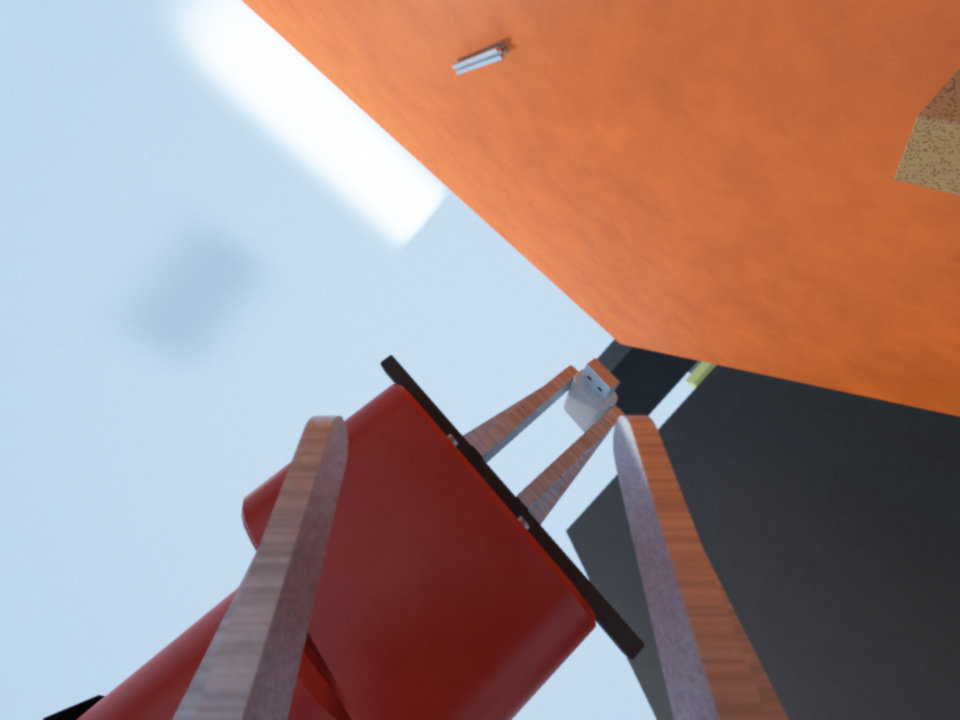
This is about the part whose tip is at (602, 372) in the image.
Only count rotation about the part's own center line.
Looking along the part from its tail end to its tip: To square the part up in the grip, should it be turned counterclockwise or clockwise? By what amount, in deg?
Clockwise, 5°
